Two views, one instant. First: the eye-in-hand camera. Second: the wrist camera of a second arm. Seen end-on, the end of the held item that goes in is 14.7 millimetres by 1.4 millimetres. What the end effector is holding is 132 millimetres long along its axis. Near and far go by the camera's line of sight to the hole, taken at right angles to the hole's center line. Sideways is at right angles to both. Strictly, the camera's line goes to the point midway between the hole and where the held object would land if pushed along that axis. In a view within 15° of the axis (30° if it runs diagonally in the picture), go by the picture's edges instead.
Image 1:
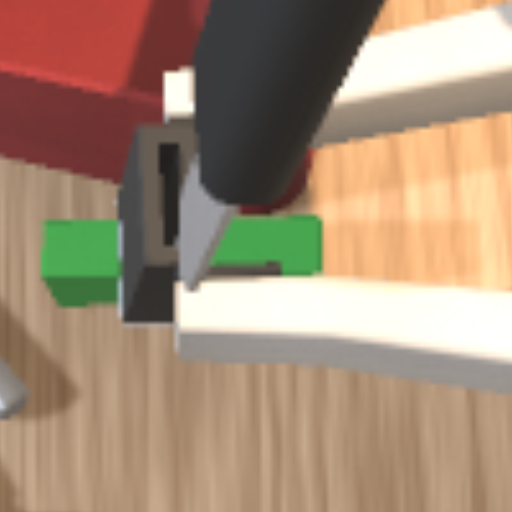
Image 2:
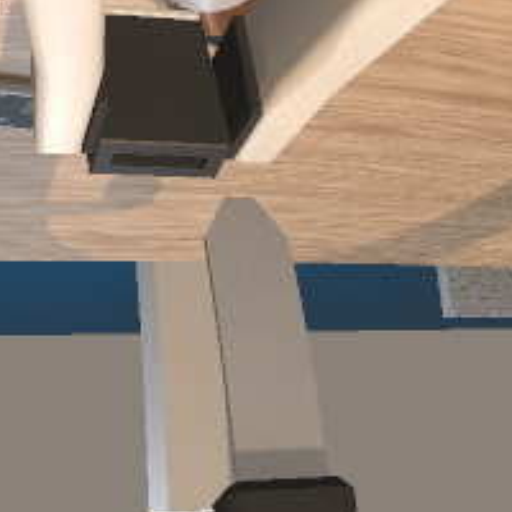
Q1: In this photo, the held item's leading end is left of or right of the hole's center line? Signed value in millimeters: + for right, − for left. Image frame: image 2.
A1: 12.1

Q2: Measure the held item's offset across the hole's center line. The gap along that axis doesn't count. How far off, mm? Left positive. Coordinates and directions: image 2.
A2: -12.1 mm

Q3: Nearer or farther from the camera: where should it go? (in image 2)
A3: nearer

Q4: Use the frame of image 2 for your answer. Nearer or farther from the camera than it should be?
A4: farther

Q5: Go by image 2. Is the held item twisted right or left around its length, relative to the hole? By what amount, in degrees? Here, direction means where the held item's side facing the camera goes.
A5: left, 0.5°

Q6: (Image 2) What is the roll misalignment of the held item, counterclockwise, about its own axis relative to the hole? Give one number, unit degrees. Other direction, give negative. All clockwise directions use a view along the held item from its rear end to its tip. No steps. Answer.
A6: 0.5

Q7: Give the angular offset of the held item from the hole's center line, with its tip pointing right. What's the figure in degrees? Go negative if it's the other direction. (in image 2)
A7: 0.0
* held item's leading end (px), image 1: (181, 260)
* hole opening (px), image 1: (172, 193)
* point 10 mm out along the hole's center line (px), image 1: (180, 168)
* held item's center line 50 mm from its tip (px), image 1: (238, 123)
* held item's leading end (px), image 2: (238, 197)
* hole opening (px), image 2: (159, 161)
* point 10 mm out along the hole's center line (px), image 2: (167, 210)
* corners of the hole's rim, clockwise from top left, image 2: (113, 153), (209, 157), (203, 168), (110, 164)
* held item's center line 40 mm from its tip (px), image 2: (276, 427)
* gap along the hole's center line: 6.7 mm
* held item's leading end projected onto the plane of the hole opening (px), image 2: (231, 165)
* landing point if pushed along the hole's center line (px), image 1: (175, 274)
